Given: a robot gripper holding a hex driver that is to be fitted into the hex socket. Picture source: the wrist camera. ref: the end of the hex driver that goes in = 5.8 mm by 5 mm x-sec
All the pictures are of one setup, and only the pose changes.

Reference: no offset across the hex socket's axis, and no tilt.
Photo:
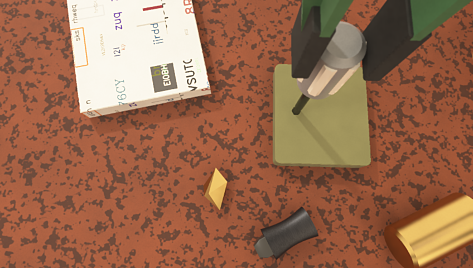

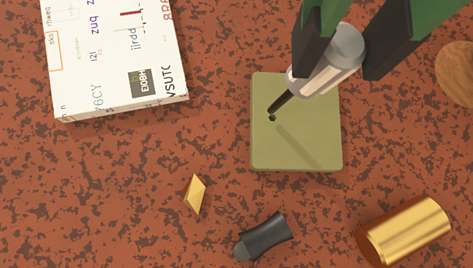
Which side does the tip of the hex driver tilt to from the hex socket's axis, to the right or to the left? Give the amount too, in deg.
Left, 7 deg
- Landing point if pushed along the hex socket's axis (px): (267, 114)
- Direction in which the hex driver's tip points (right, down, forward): [-0.24, 0.22, 0.95]

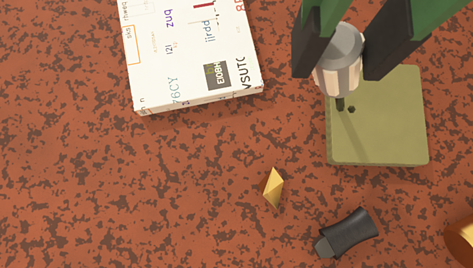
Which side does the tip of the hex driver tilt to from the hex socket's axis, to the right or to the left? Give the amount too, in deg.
Right, 20 deg
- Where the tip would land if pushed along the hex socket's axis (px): (340, 108)
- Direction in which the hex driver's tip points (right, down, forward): [0.31, 0.20, 0.93]

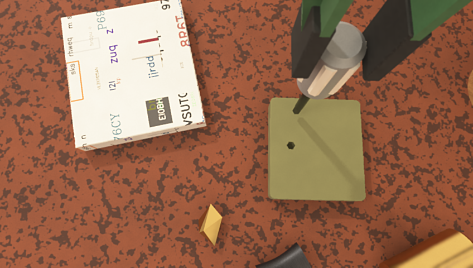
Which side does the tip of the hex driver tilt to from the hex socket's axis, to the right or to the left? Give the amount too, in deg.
0 deg
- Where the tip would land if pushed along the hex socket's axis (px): (294, 113)
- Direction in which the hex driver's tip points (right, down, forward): [-0.03, 0.22, 0.97]
